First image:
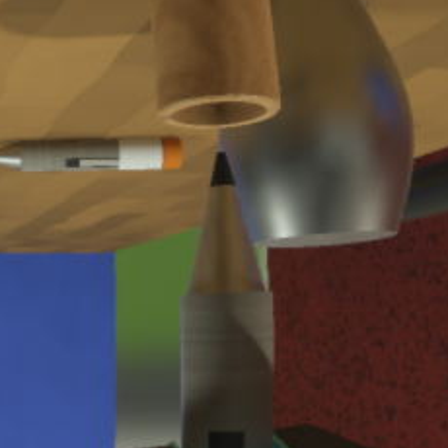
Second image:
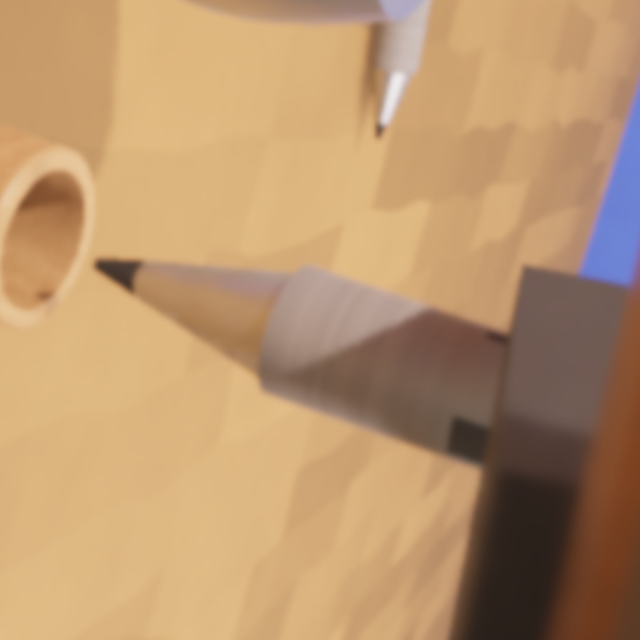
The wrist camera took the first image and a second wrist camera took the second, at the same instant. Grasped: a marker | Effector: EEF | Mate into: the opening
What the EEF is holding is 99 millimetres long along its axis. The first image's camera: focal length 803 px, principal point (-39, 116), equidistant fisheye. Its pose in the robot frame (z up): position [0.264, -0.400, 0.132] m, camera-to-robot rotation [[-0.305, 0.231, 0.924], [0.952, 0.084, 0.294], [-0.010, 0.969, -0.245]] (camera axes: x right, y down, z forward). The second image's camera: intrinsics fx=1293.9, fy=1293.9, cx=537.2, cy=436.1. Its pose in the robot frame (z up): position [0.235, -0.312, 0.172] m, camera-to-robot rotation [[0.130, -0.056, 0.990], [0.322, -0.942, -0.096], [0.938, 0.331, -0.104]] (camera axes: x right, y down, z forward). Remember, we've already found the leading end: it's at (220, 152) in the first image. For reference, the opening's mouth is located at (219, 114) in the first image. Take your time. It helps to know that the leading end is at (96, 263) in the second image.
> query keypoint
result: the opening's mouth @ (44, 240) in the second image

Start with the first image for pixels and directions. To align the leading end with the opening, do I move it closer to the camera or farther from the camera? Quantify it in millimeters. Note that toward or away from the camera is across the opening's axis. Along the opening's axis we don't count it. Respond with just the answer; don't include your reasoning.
Farther, 0.6 mm
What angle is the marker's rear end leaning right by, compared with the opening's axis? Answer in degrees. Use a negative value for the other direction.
0
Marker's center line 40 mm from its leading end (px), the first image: (227, 403)
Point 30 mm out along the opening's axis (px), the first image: (227, 299)
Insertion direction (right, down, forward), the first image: [0.01, -0.97, 0.25]
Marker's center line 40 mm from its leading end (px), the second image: (442, 383)
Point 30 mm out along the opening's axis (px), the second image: (298, 329)
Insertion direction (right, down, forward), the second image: [-0.94, -0.33, 0.10]
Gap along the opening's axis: 6.5 mm
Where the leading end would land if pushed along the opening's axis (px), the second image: (41, 244)
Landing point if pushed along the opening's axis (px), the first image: (218, 113)
